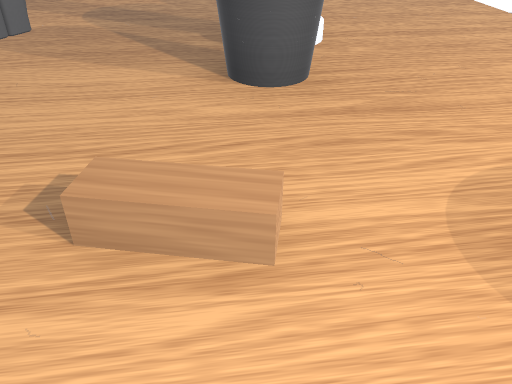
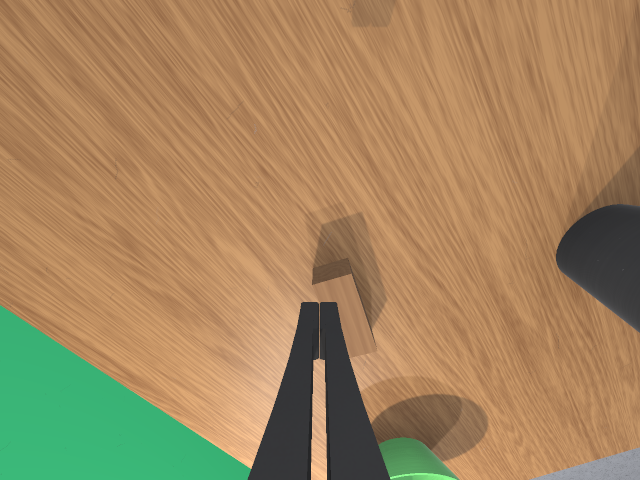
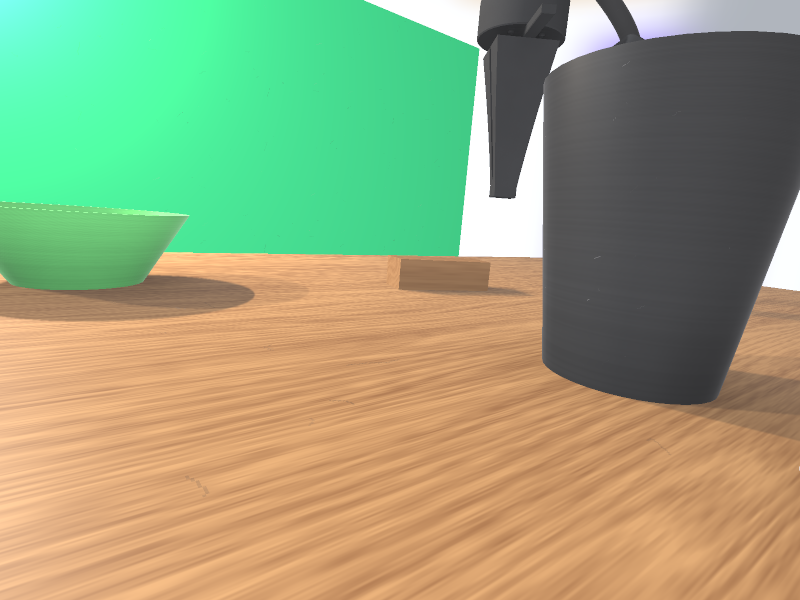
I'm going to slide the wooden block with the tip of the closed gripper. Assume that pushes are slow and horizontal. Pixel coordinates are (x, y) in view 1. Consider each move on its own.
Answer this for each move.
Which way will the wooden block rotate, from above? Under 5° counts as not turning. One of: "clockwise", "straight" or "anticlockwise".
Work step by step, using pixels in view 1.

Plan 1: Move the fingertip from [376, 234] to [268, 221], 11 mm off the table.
Center of mass: [179, 208]
The line of the push goes through the center of mass.
That leaves almost no lever to turn it.
Answer: straight

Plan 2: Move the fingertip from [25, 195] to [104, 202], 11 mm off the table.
Center of mass: [179, 208]
The line of the push goes through the center of mass.
That leaves almost no lever to turn it.
Answer: straight

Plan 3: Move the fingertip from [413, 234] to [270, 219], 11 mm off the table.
Center of mass: [179, 208]
The line of the push goes through the center of mass.
That leaves almost no lever to turn it.
Answer: straight

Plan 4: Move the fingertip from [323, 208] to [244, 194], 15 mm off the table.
Center of mass: [179, 208]
Looking along the push, its line passes 12 mm right of the center of mass.
Pushing on the right turns it counterclockwise.
Answer: anticlockwise

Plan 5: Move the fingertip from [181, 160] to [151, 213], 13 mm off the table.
Center of mass: [179, 208]
Looking along the push, its line passes 9 mm right of the center of mass.
Pushing on the right turns it counterclockwise.
Answer: anticlockwise
